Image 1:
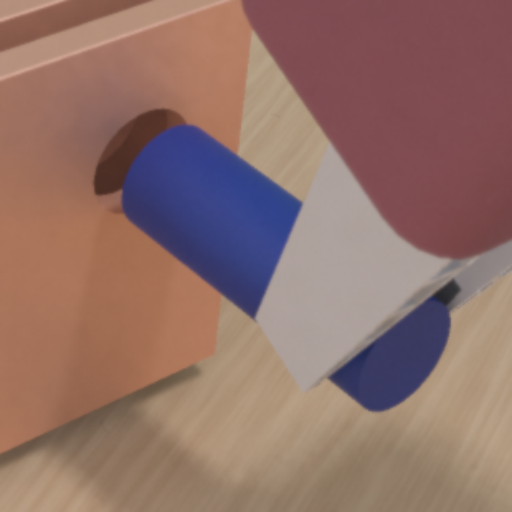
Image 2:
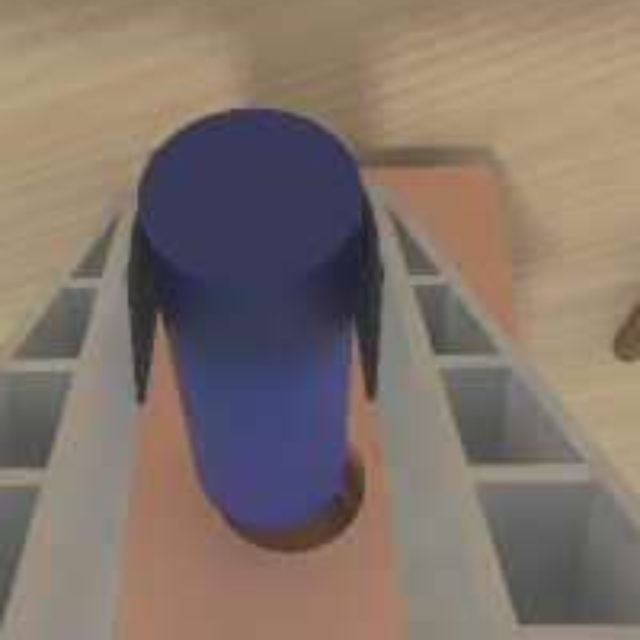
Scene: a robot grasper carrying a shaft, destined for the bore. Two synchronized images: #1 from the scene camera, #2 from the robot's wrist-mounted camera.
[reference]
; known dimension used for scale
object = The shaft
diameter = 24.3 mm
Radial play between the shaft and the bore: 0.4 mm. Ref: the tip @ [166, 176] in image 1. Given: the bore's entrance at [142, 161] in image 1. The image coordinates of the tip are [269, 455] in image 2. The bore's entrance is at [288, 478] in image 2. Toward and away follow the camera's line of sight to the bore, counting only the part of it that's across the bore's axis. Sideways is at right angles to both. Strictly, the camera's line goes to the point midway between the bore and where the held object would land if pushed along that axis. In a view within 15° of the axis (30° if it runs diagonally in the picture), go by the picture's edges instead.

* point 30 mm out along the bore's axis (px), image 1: [234, 237]
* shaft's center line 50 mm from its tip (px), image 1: [335, 303]
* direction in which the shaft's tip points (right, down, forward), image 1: [-0.62, -0.44, 0.65]
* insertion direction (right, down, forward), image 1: [-0.59, -0.45, 0.67]
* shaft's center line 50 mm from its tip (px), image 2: [256, 286]
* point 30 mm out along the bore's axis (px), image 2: [292, 393]
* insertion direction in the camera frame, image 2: [0.02, 0.54, 0.84]
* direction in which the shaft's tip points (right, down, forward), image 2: [0.06, 0.54, 0.84]
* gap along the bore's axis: 4.5 mm
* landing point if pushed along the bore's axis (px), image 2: [269, 466]
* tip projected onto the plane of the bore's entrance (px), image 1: [153, 165]

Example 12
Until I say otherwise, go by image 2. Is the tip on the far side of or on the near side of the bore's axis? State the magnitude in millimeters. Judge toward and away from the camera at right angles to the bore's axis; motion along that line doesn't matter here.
far side, 1.9 mm

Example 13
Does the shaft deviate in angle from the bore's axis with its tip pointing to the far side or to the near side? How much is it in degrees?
0 deg

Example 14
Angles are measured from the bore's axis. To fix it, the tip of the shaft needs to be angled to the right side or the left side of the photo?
It needs to be angled to the left side.

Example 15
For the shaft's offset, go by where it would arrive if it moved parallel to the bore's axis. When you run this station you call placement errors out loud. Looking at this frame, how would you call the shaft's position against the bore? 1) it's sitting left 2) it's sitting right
1

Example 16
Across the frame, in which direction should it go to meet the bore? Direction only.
right
